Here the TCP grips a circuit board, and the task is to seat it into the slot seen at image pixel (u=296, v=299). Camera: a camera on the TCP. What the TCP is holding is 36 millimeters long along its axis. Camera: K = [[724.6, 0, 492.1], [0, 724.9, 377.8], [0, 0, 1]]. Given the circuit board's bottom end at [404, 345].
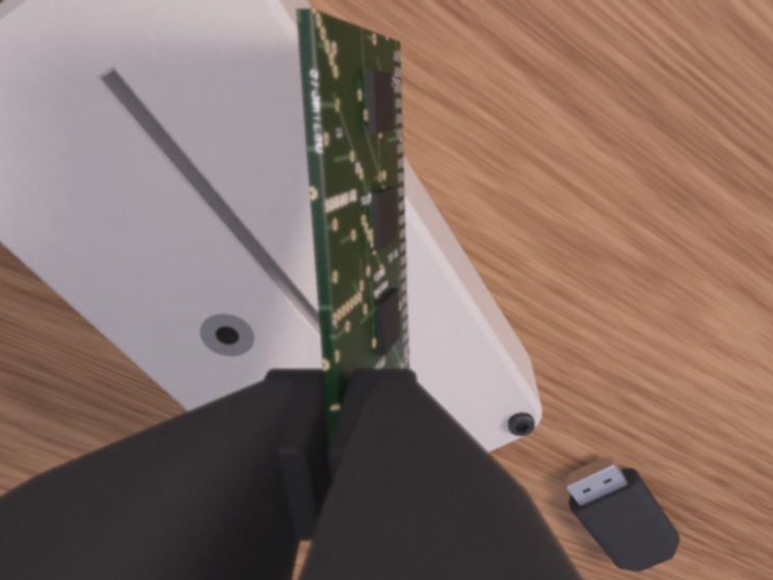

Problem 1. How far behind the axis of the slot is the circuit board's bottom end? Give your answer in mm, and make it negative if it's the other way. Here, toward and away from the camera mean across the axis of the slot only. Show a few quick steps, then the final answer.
Leading end at [404, 345], slot at [296, 299]
Gap along the axis ≈ 20.3 mm
Pushed straight in, it lands at [403, 279]
Its miss has a component of 31.8 px toward the viewer
Scale that way ≈ 4.68 px/mm
Offset = 31.8 / 4.68 = 6.8 mm
Answer: -6.8
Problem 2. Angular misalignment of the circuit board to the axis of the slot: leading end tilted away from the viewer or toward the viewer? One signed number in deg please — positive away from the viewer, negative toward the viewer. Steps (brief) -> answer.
Leading end at [404, 345]
10 mm back along its center line: [389, 366]
If it were straight, that would be at [405, 385]
The difference has a component of 14.3 px toward the viewer
At about 5.29 px/mm, that's 14.3 / 5.29 = 2.7 mm
Its rear end leans asin(2.7 / 10) = 16° that way, so its leading end points away from the viewer
Answer: 16
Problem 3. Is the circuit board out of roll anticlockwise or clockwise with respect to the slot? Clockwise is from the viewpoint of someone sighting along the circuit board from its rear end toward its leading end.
clockwise
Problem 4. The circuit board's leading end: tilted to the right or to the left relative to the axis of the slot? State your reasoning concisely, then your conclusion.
Leading end at [404, 345]
10 mm back along its center line: [389, 366]
If it were straight, that would be at [405, 385]
The difference has a component of 17.7 px to the left
At about 6.78 px/mm, that's 17.7 / 6.78 = 2.6 mm
Its rear end leans asin(2.6 / 10) = 15° that way, so its leading end points to the right
Answer: right
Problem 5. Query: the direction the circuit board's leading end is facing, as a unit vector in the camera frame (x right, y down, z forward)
[0.11, -0.35, 0.93]
